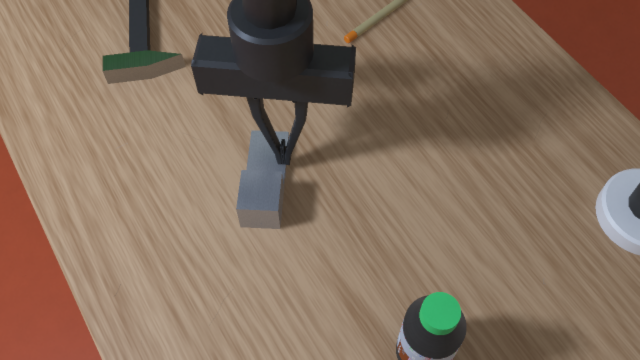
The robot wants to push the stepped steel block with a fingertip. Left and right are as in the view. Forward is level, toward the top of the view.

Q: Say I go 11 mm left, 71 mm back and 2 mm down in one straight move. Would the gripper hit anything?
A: Yes.
